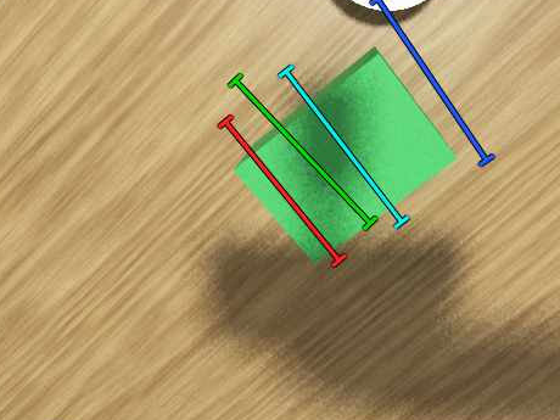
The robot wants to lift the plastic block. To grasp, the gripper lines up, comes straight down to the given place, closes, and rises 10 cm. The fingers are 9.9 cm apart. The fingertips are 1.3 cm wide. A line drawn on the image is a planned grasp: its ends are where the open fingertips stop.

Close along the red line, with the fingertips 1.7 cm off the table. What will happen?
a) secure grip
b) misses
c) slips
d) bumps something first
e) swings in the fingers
a
